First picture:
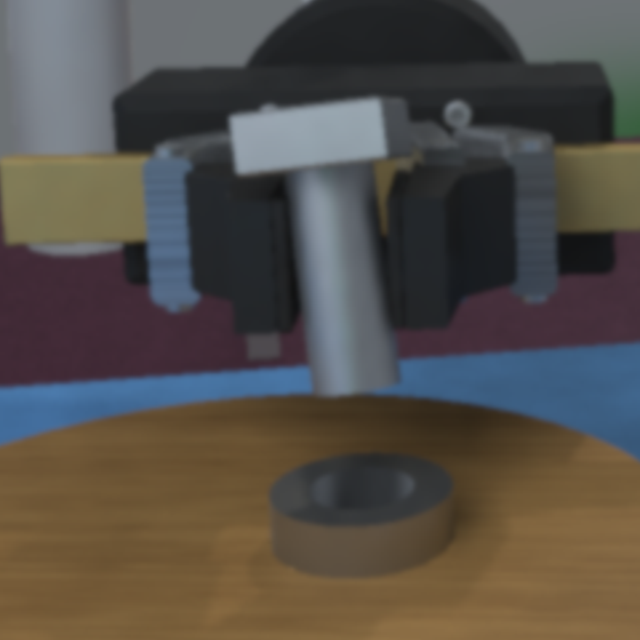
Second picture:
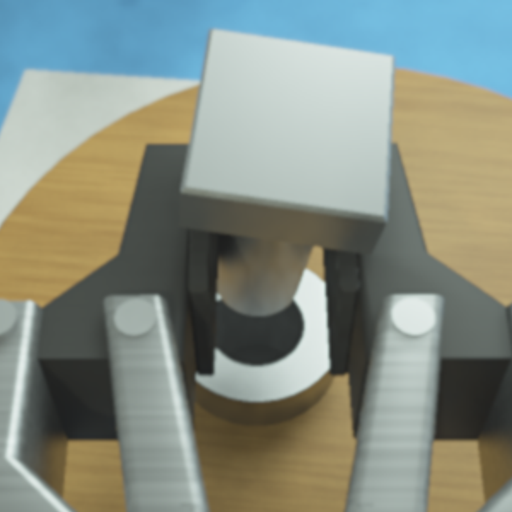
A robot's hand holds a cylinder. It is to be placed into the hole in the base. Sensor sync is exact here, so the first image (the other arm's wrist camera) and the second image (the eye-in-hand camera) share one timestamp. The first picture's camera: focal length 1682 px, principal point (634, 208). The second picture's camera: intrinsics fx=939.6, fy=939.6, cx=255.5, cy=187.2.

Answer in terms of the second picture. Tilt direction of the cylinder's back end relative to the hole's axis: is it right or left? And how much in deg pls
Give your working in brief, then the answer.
Leading end at (256, 274)
30 mm back along its center line: (280, 177)
If it were straight, that would be at (255, 136)
The difference has a component of 23.5 px right
At about 7.86 px/mm, that's 23.5 / 7.86 = 3.0 mm
Its back end leans asin(3.0 / 30) = 6° that way, so its leading end points left
Answer: 6° right
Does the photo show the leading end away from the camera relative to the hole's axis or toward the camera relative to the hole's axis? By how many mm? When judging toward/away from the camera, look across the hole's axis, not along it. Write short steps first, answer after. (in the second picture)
The second picture: leading end at (256, 274), hole at (256, 324)
The first picture: leading end at (357, 387), hole at (361, 487)
Let g be the gap along the axis, d the offset away from the second picture's camera, and s the offset to the right in the second picture
s ≈ 0.1 mm
In the second picture it looks 7.6 mm out along the axis: 0.55 g + 0.84 d = 7.6
In the first picture it looks 15.4 mm out along the axis: 0.92 g - 0.4 d + 0.04 s = 15.4
Solving: g = 16.1 mm, d = -1.5 mm
Answer: 1.5 mm toward
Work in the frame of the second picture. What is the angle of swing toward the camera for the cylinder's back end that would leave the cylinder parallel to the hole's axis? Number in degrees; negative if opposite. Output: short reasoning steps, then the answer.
If it were straight, the cylinder would be seen about 36° from end-on
It's seen about 24° from end-on
Its back end leans 36 - 24 = 12° toward the camera, so its leading end points away from the camera
Answer: -12
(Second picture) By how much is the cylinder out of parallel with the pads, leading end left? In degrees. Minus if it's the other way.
6
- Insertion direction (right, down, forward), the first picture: [0.00, 0.97, 0.25]
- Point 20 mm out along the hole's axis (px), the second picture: (256, 251)
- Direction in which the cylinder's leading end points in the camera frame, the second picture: [-0.10, 0.48, 0.87]
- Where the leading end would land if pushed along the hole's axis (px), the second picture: (257, 331)
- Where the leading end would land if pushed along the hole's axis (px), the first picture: (361, 484)
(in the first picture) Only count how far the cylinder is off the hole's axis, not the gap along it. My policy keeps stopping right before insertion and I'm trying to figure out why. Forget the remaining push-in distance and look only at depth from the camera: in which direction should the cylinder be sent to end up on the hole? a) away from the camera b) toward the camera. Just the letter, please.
b
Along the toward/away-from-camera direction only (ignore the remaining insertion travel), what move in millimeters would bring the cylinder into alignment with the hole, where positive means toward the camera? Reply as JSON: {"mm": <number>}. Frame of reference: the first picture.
{"mm": 1.4}
